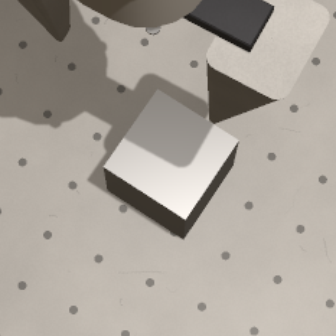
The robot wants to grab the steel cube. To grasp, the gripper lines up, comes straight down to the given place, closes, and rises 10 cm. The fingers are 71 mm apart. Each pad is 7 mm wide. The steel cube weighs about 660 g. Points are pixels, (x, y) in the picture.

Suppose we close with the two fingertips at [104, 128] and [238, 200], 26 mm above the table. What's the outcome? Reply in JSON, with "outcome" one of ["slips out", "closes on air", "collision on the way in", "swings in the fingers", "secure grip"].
{"outcome": "secure grip"}
